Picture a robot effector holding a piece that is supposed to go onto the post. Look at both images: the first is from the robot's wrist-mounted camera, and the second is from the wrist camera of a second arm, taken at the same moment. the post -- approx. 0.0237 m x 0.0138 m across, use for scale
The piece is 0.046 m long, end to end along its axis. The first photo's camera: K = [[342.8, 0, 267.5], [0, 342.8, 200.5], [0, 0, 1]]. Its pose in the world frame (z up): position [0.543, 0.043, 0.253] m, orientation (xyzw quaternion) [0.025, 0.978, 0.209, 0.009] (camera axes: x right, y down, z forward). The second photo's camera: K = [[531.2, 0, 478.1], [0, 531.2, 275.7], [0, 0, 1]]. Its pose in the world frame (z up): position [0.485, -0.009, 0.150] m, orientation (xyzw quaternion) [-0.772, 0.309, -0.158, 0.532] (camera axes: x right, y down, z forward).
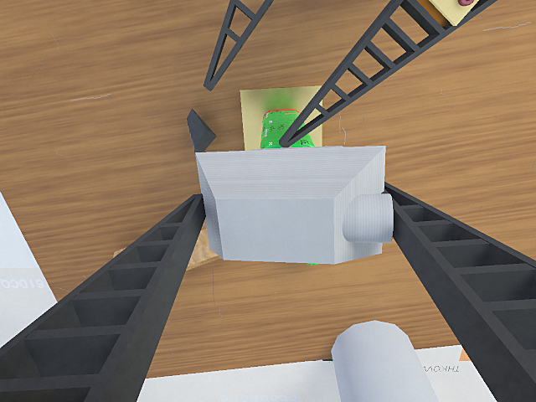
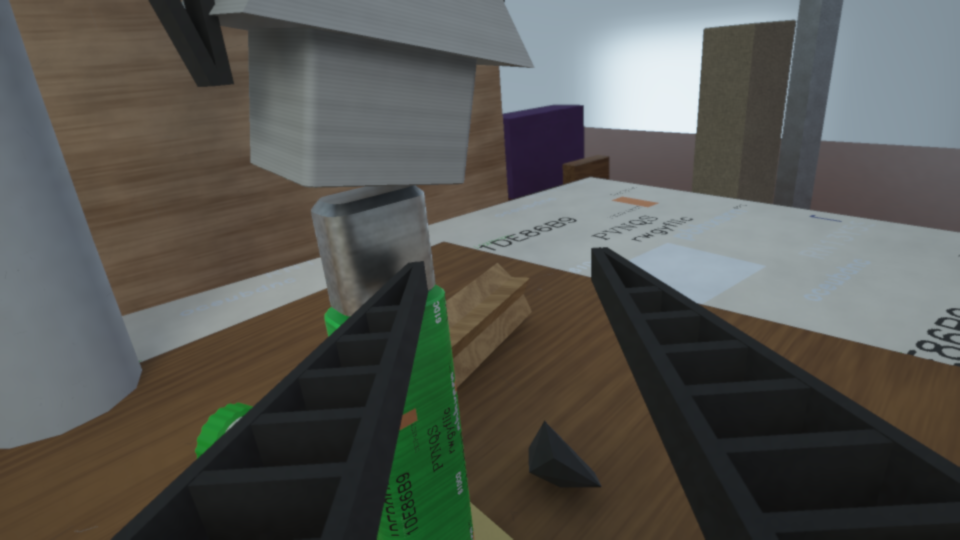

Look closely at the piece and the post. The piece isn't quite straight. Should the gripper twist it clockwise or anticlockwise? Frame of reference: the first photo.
clockwise
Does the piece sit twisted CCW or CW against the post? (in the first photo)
It sits twisted 2° CCW.
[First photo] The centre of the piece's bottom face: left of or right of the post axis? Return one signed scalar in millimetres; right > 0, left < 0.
2.5
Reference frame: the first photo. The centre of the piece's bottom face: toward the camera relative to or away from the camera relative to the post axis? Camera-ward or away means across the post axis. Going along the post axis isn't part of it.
Toward
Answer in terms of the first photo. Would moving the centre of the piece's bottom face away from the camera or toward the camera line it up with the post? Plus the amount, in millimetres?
Away, 2.3 mm
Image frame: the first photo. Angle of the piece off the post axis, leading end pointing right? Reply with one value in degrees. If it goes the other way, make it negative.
11
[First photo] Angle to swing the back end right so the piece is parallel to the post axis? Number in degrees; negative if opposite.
11
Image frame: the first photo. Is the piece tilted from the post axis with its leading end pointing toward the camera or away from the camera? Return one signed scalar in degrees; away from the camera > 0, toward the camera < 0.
6
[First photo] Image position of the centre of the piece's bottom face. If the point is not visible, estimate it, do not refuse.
(297, 180)
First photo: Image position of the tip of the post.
(291, 183)
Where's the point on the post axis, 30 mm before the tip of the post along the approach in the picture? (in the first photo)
(296, 217)
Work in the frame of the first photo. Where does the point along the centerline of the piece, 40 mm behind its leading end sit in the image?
(279, 222)
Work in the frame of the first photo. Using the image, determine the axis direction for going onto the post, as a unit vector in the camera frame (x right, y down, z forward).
[0.01, -0.41, 0.91]
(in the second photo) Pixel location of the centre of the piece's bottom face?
(360, 173)
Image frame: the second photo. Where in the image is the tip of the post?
(367, 191)
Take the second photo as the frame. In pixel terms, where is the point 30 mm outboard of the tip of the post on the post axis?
(341, 37)
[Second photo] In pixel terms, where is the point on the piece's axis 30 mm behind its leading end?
(368, 12)
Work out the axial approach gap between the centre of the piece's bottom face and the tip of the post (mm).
4.5 mm
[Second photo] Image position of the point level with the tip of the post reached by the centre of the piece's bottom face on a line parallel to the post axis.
(364, 195)
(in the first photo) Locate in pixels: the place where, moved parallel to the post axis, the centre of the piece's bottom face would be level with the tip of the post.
(296, 176)
